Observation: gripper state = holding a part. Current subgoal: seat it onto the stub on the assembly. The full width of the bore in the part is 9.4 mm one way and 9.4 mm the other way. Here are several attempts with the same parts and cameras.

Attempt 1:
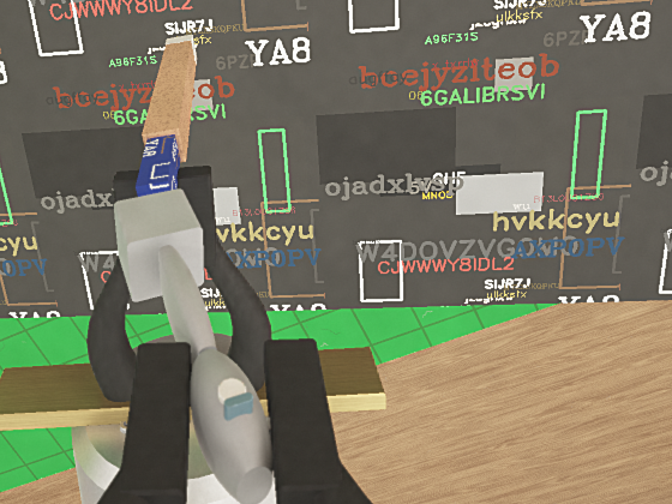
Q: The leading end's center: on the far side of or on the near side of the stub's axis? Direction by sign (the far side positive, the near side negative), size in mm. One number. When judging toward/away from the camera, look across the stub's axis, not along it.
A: 0.1
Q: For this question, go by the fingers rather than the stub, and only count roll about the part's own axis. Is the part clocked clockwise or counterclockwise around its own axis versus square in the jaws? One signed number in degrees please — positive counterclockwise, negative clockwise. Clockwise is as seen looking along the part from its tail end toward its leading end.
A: -1
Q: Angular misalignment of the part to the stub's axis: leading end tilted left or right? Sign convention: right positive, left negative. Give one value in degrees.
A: -20
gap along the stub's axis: 12.0 mm

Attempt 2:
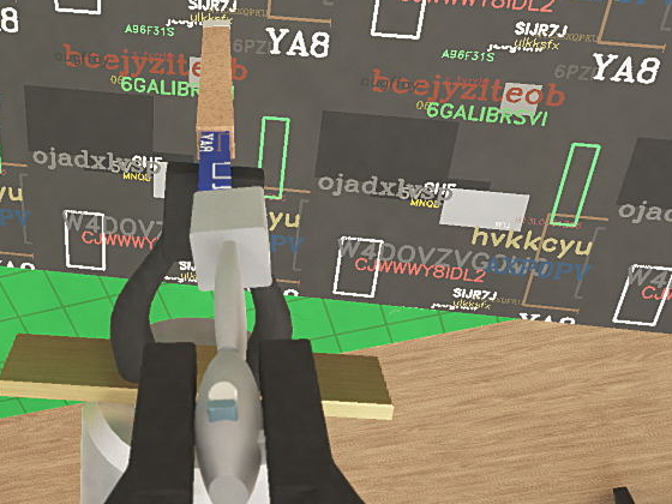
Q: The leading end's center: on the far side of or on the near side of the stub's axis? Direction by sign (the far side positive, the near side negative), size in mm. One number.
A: -0.7
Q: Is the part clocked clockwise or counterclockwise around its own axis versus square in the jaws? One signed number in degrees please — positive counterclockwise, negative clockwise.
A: 5
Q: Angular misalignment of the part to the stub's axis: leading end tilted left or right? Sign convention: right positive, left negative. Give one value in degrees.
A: 1
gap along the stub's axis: 9.5 mm

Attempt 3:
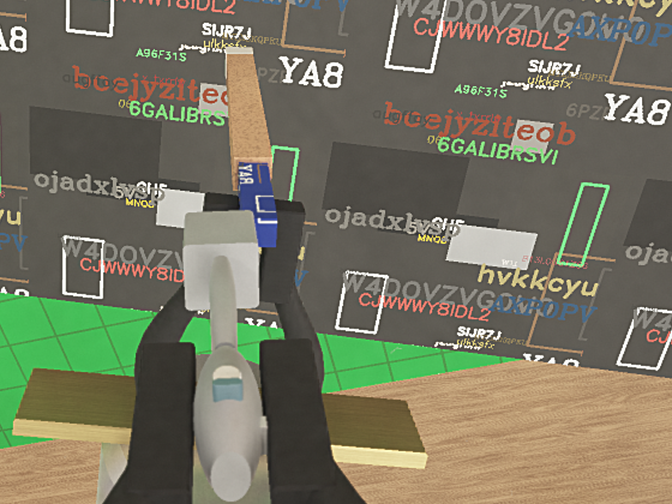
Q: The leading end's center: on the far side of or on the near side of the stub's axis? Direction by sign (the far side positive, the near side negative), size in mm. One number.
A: 1.1
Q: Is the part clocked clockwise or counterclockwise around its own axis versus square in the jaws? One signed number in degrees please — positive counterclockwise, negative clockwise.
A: 0
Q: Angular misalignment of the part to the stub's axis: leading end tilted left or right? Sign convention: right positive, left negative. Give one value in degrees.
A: -1
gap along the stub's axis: 0.9 mm

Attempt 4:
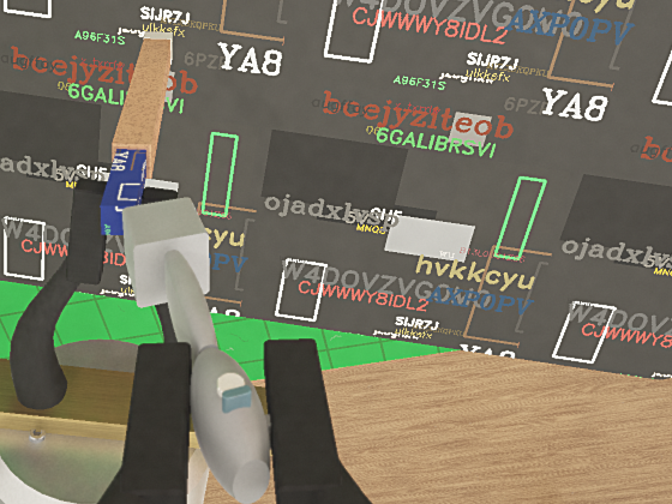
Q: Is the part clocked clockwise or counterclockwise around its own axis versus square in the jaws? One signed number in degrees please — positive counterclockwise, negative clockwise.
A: -1
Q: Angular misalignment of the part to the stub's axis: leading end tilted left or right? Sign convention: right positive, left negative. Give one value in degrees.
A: -16
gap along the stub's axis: 2.6 mm

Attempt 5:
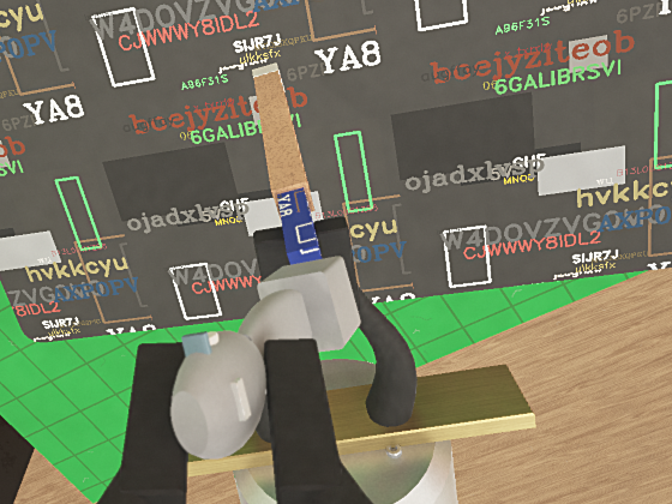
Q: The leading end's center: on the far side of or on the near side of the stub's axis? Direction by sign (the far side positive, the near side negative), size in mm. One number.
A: -2.2
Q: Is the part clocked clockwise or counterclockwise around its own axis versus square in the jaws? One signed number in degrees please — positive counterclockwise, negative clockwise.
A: 14
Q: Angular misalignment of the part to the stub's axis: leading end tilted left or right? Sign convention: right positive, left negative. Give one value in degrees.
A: 20
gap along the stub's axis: 16.5 mm

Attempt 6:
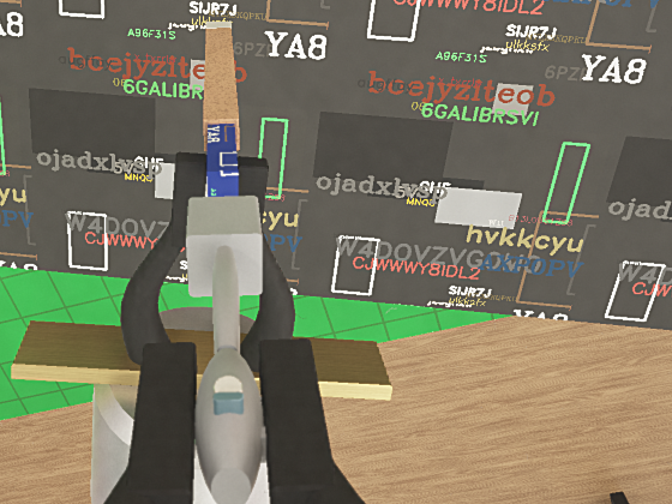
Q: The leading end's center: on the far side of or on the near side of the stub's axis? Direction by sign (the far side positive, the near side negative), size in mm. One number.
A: 0.0
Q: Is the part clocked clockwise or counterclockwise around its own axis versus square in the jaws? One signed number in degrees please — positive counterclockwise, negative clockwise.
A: 0
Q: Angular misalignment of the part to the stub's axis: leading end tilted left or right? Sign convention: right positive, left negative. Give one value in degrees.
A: 0
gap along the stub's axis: 19.6 mm

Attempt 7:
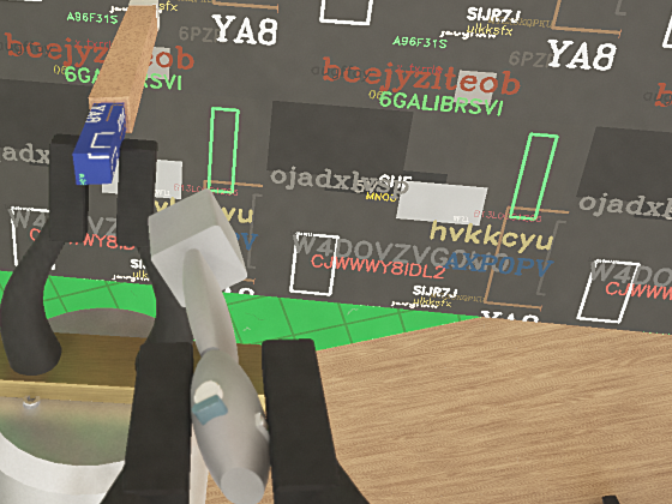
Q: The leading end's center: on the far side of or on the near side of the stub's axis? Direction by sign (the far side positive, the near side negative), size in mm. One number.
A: 11.0
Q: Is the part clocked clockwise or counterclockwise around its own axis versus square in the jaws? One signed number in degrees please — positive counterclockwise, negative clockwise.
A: 24
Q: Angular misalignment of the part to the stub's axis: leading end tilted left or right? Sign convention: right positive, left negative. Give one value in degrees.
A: -8
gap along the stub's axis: 1.6 mm

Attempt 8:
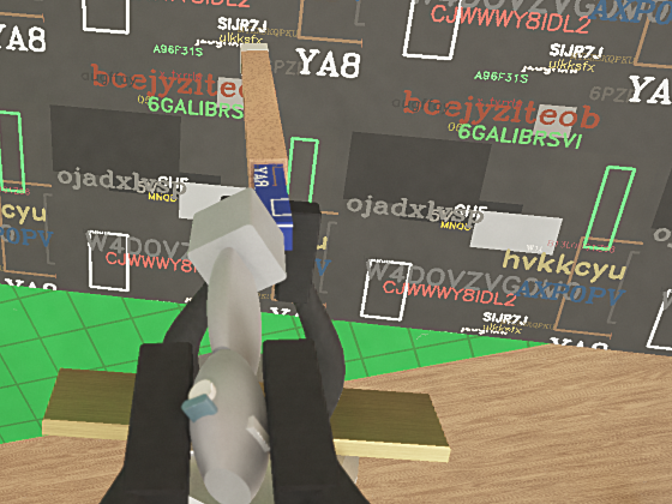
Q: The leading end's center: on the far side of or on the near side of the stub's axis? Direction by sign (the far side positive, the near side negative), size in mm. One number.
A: -5.3
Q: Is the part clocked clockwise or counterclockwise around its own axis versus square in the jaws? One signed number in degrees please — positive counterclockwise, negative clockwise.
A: 30
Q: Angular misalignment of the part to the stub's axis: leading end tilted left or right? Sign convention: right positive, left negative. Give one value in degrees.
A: 3
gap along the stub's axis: 1.6 mm
